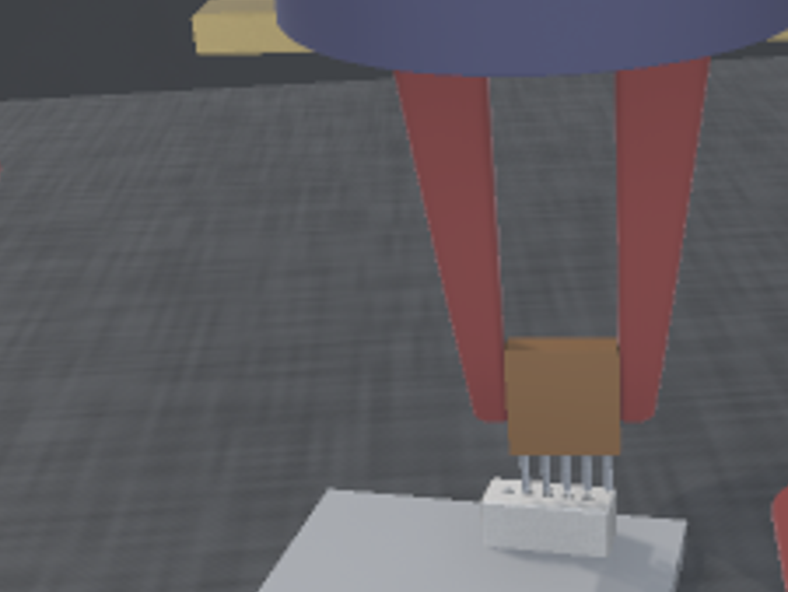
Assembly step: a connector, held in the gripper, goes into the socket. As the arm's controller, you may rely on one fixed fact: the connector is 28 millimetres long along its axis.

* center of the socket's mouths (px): [548, 494]
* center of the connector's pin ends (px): [567, 489]
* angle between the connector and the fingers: 0°
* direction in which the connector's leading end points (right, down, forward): [0.05, 0.88, 0.47]
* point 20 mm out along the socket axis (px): [545, 390]
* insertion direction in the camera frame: [0.04, 0.91, 0.42]
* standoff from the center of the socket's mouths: 0.21 cm
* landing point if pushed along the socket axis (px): [567, 500]

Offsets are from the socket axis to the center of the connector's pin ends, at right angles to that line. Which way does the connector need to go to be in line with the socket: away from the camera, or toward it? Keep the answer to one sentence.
It needs to go away from the camera.

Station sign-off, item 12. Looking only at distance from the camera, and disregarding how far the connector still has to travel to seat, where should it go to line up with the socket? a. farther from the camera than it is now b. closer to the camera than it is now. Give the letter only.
a

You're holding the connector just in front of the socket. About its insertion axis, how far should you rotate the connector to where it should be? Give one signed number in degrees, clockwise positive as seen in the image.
+9°

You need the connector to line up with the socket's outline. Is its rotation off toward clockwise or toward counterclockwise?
It's off toward counterclockwise.

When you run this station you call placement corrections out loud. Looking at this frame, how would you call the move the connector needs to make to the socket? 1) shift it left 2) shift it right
1
